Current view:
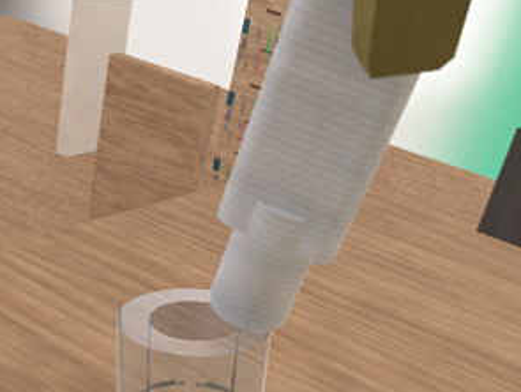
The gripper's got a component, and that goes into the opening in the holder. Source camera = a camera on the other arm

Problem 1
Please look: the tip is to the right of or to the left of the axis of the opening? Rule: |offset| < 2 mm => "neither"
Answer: right
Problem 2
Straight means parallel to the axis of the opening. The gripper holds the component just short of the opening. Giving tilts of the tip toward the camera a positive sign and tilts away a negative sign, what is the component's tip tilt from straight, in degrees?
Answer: -8.7°
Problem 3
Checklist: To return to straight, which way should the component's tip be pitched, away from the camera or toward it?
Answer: The tip should be pitched 8.7° toward the camera.
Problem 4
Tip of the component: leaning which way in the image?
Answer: Left
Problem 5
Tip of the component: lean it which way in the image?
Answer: Right
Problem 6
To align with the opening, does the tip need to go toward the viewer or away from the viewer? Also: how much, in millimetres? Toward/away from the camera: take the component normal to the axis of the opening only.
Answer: toward, 0.8 mm
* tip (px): (246, 308)
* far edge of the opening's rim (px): (196, 301)
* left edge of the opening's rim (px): (149, 316)
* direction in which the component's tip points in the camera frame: [-0.27, 0.73, 0.63]
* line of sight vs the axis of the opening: 64.3°
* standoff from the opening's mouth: 1.0 mm
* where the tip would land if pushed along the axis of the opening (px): (245, 319)
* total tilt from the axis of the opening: 16.5°
